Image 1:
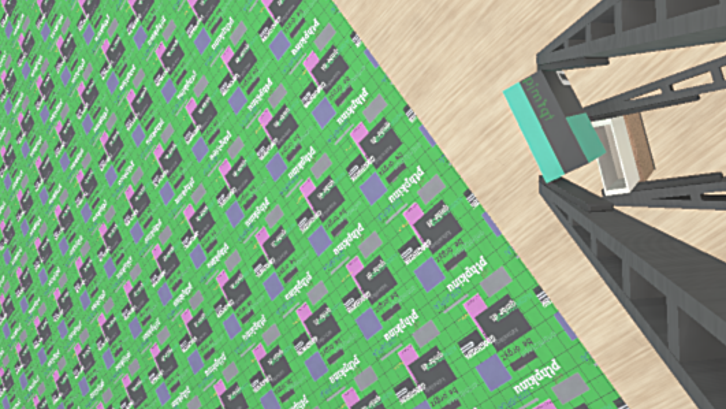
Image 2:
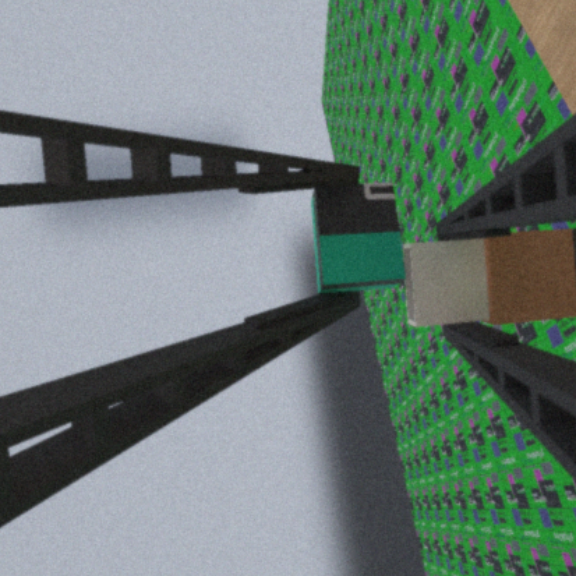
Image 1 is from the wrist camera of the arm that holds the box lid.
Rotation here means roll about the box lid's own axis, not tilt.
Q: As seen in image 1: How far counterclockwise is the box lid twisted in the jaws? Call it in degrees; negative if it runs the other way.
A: +27
